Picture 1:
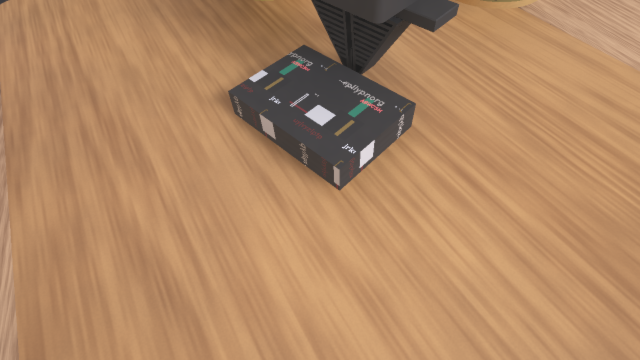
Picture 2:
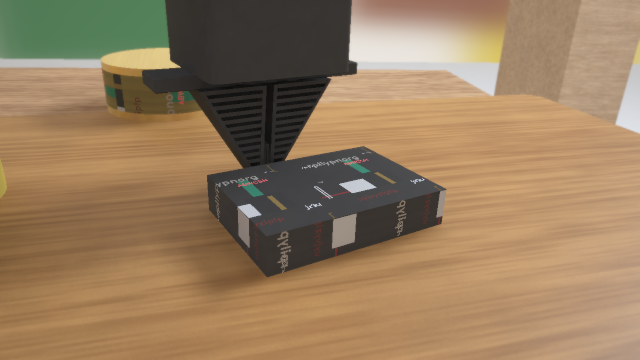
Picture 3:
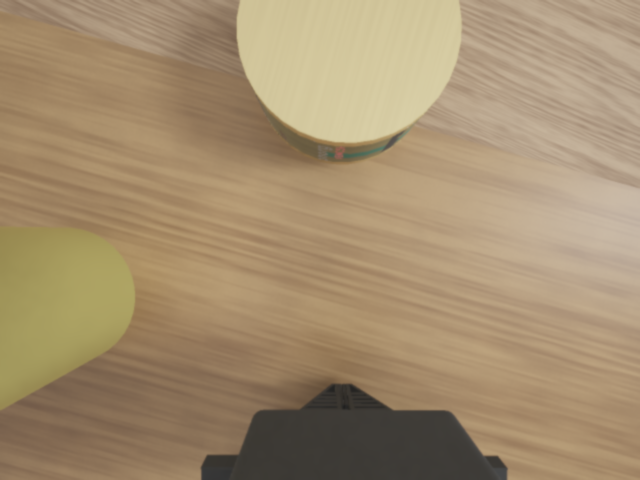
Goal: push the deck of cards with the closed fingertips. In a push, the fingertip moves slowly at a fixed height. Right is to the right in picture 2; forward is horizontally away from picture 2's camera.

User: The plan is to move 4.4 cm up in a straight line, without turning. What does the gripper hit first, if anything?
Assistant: Nothing
